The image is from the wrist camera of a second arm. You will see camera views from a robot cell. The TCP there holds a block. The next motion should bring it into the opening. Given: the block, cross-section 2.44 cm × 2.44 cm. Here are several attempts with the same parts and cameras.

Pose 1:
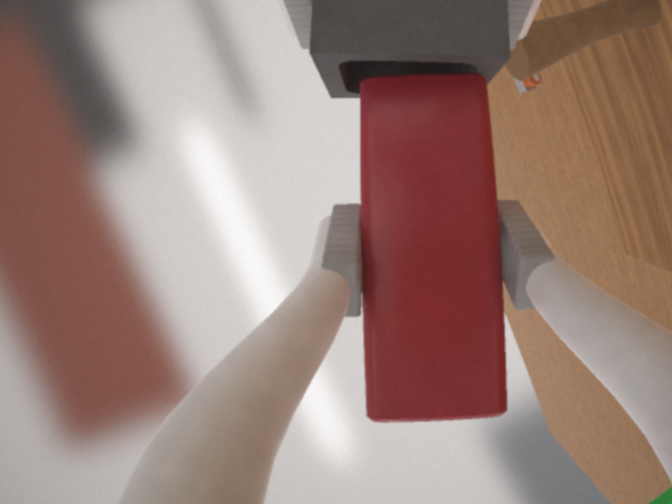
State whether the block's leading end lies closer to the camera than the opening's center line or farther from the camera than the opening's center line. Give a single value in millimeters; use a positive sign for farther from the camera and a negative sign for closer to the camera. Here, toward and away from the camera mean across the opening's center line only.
3

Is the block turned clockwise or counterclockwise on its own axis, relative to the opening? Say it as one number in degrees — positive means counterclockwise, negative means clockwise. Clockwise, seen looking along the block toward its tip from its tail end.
3.9

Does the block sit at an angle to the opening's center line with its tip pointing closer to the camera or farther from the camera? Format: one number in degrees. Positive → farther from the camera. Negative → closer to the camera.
11.6

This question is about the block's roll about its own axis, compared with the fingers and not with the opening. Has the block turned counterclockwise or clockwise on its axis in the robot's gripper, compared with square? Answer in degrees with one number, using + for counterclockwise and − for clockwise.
3.9

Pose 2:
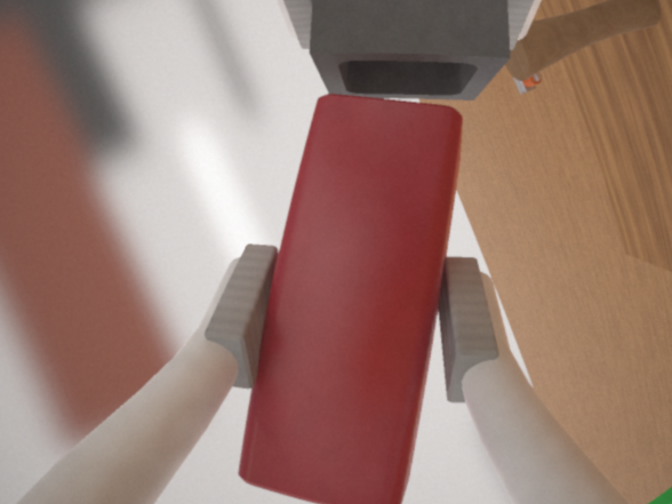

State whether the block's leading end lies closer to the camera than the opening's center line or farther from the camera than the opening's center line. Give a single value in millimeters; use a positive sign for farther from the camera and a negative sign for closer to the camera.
-9

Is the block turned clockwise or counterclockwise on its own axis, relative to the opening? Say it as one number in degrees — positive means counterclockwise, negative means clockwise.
8.8

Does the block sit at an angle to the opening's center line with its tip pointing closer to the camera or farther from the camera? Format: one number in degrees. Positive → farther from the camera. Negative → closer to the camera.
16.2

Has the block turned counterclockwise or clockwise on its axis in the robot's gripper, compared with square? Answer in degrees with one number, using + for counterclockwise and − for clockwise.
8.0

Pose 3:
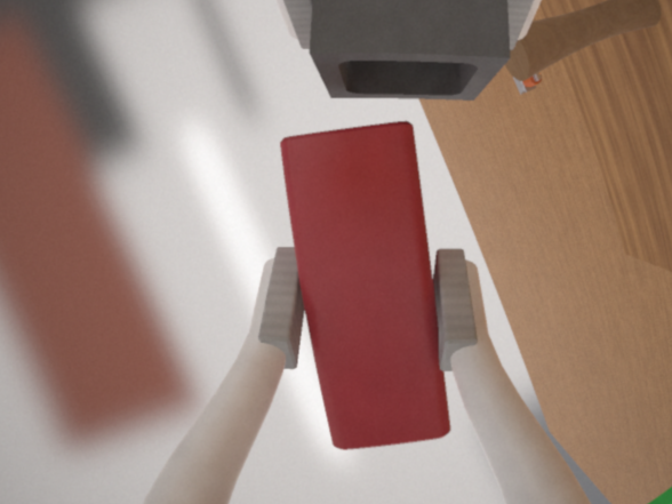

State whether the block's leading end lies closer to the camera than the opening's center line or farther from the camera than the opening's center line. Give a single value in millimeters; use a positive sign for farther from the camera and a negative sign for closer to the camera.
0

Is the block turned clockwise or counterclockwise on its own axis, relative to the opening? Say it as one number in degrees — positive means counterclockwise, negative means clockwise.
0.0

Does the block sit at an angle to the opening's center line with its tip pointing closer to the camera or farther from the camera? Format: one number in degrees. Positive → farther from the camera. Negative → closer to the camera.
-4.0

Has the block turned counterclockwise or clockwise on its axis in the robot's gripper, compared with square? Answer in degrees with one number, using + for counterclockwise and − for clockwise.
-0.3

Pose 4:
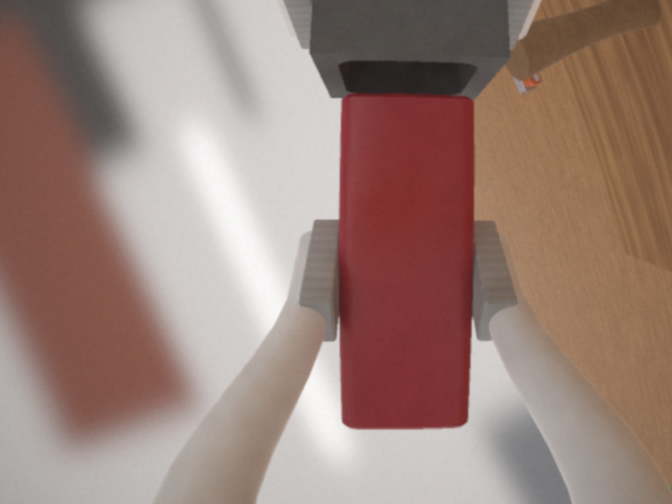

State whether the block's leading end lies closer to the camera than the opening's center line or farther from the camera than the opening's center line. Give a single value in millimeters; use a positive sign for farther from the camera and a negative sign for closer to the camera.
0

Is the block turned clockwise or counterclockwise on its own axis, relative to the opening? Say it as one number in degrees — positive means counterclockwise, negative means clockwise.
0.0

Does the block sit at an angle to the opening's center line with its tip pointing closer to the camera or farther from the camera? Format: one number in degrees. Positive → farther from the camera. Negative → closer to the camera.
0.0

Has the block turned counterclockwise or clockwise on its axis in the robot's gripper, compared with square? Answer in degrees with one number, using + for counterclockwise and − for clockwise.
0.0

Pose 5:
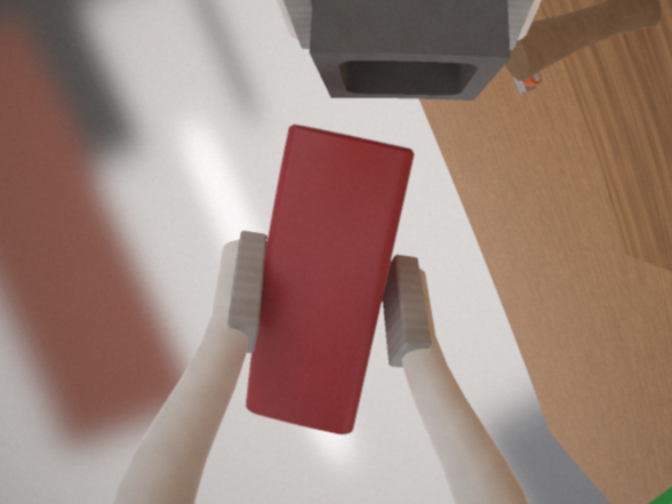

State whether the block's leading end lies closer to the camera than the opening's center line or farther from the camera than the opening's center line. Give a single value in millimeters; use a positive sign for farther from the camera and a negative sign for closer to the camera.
3

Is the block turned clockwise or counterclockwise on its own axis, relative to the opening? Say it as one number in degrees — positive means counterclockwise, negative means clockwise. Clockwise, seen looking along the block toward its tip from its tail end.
1.2

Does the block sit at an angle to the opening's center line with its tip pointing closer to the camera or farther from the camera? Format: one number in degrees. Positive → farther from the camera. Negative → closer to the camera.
-8.0

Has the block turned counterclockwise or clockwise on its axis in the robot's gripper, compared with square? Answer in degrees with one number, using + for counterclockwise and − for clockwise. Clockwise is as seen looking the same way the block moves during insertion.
16.6

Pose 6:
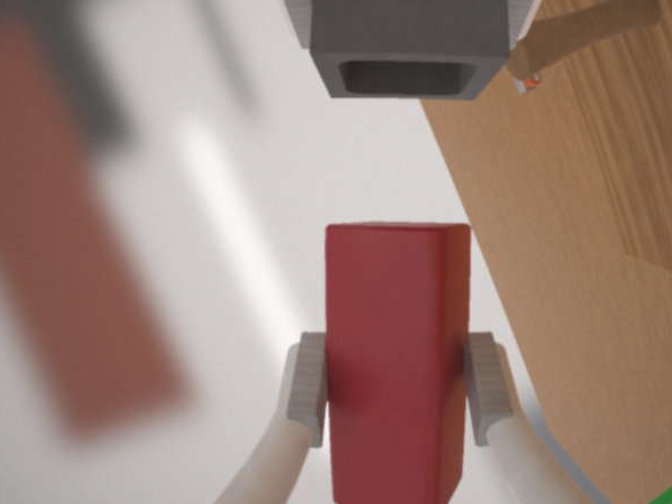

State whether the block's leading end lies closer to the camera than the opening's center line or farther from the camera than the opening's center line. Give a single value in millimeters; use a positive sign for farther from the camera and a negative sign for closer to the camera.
2

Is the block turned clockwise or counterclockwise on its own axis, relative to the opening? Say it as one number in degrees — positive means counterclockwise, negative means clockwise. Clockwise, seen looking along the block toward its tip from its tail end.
23.3

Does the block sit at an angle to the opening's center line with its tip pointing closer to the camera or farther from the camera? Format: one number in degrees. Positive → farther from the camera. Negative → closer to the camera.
0.0

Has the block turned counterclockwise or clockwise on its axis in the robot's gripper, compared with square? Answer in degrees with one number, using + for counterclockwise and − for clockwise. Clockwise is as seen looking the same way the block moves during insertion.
23.3

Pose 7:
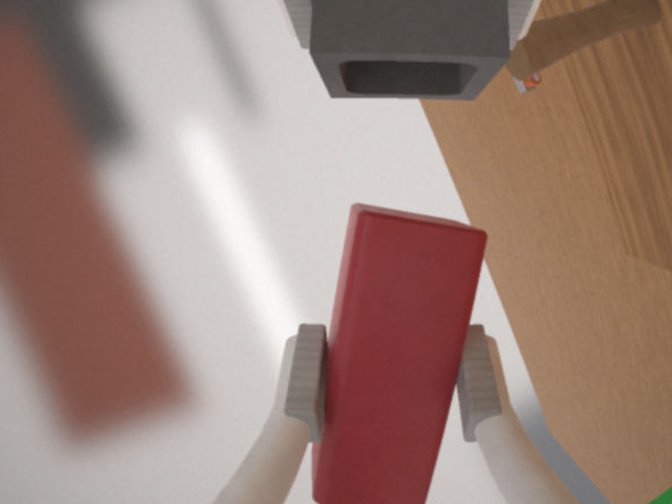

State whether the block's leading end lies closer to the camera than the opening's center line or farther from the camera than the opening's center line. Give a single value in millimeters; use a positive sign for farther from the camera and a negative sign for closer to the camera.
0

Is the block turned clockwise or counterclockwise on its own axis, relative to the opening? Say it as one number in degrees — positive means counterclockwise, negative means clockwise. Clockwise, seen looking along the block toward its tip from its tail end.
-8.2

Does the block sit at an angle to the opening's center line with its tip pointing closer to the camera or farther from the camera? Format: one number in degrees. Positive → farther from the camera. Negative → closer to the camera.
-2.0

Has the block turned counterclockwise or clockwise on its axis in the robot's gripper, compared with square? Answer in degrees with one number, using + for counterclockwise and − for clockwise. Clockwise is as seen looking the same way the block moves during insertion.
-7.9

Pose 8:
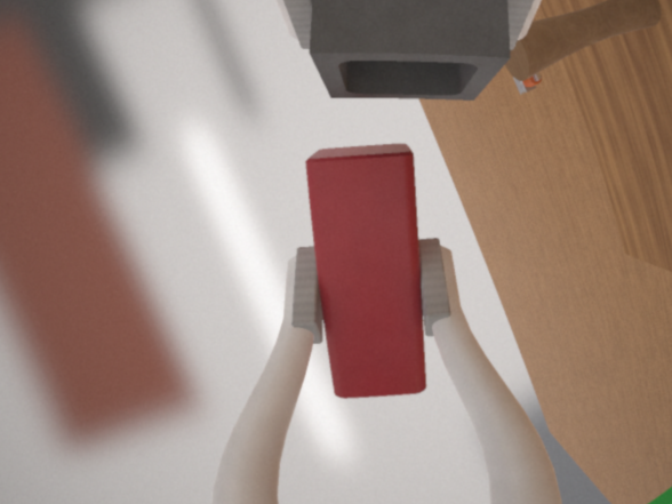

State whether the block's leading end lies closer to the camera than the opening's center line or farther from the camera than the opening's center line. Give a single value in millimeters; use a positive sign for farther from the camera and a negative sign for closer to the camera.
20

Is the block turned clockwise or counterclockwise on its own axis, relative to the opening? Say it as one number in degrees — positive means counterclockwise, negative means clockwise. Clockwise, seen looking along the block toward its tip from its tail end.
-0.1

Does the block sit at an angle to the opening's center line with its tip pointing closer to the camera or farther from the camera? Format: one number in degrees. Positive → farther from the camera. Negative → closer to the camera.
-12.4

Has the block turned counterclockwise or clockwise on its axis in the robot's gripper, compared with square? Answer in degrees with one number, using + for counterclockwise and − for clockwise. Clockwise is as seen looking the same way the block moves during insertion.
0.0
